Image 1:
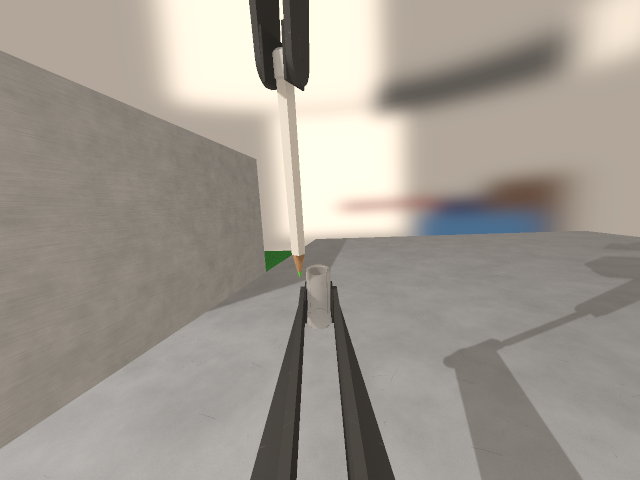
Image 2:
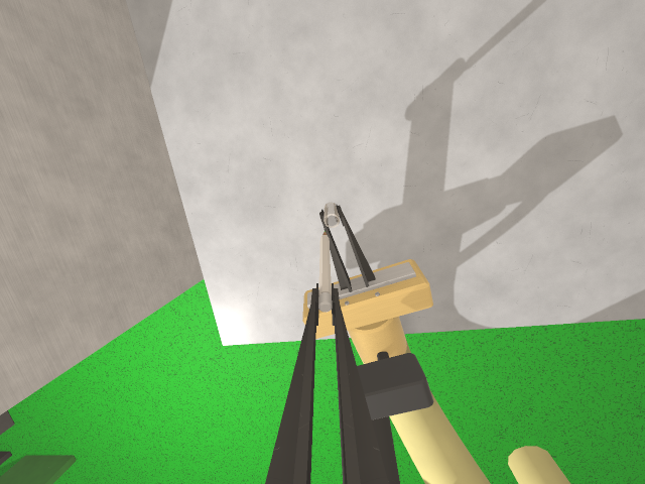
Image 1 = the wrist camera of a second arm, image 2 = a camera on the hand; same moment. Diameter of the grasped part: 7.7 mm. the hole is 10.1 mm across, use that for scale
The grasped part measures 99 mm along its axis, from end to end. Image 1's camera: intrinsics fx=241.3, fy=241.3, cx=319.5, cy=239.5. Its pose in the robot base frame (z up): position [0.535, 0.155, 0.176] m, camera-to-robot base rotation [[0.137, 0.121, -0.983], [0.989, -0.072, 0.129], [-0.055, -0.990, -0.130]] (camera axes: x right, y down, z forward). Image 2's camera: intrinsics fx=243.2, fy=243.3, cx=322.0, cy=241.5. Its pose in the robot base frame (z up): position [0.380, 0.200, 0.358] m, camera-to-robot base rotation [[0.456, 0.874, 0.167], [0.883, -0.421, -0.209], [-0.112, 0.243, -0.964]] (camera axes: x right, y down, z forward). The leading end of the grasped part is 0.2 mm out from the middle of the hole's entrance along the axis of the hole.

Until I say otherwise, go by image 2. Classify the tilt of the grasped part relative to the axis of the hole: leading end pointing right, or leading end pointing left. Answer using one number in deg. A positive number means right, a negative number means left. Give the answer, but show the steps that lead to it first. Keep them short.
Leading end at (324, 231)
50 mm back along its center line: (324, 261)
If it were straight, that would be at (324, 258)
The difference has a component of 0.1 px left
At about 1.37 px/mm, that's 0.1 / 1.37 = 0.1 mm
Its tail end leans asin(0.1 / 50) = 0° that way
=> 0

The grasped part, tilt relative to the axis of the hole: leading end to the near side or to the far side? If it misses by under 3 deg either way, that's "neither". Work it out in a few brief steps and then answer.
Leading end at (324, 231)
50 mm back along its center line: (324, 261)
If it were straight, that would be at (324, 258)
The difference has a component of 2.4 px to the far side
At about 1.19 px/mm, that's 2.4 / 1.19 = 2.0 mm
Its tail end leans asin(2.0 / 50) = 2° that way, so its leading end points to the near side
=> neither

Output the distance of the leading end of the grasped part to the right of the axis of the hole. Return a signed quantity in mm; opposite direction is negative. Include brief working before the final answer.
Leading end at (324, 231), hole at (331, 220)
Gap along the axis ≈ 0.2 mm
Pushed straight in, it lands at (324, 231)
Its miss has a component of 7.6 px left
Scale that way ≈ 1.1 px/mm
Offset = 7.6 / 1.1 = 6.9 mm
=> -6.9

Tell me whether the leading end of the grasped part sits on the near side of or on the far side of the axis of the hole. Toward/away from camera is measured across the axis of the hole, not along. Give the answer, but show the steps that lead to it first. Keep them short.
Image 2: leading end at (324, 231), hole at (331, 220)
Image 1: leading end at (300, 276), hole at (318, 270)
Let g be the gap along the axis, d the offset away from image 2's camera, and s the offset to the right in image 2
s ≈ -6.9 mm
In image 2 it looks 8.9 mm out along the axis: 0.36 g + 0.93 d + 0.04 s = 8.9
In image 1 it looks -3.2 mm out along the axis: 0.89 g - 0.44 d - 0.14 s = -3.2
Solving: g = 0.2 mm, d = 9.8 mm
=> Far side
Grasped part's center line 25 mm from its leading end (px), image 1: (296, 232)
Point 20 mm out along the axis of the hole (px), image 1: (317, 236)
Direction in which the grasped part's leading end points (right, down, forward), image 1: [0.04, 0.92, 0.39]
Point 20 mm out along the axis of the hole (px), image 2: (332, 229)
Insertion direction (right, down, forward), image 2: [0.00, -0.44, 0.90]
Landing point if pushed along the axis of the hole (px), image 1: (300, 276)
